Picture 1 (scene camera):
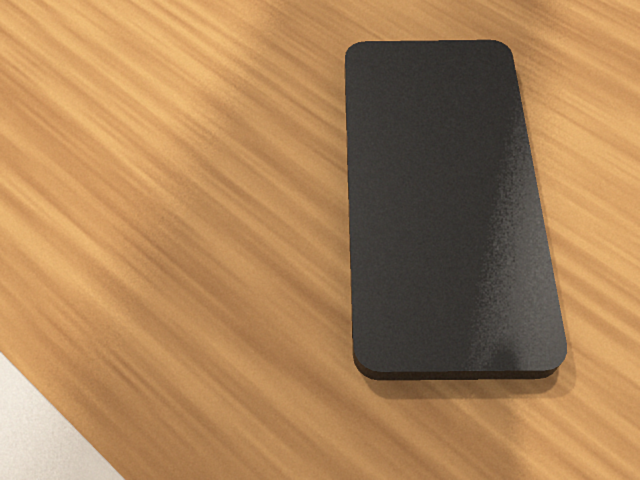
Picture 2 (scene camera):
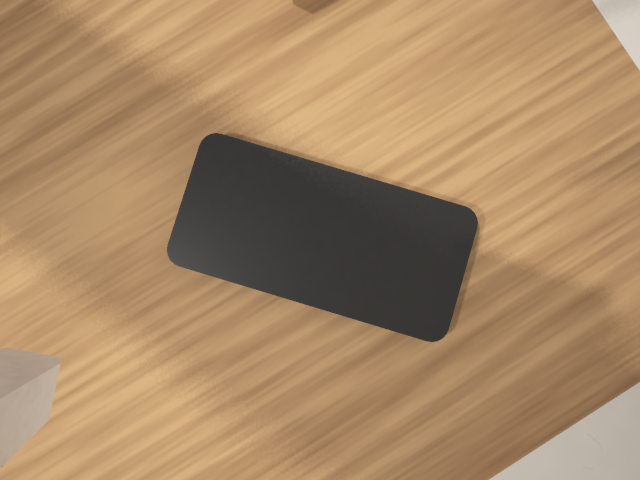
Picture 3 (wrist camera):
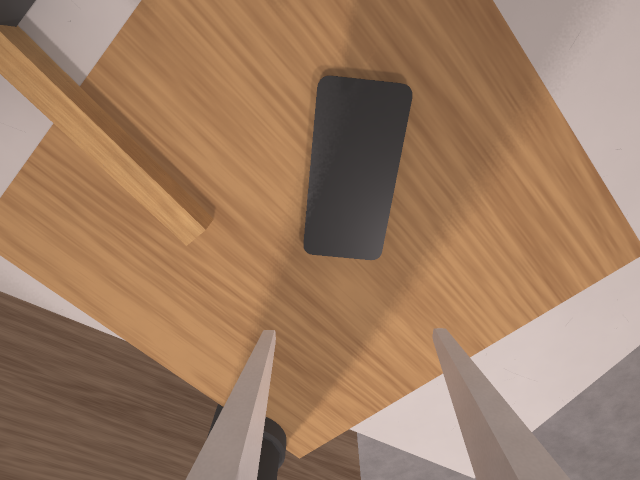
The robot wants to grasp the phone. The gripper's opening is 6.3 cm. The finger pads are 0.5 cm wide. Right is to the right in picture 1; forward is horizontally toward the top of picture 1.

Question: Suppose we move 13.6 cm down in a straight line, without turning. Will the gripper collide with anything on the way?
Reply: No.
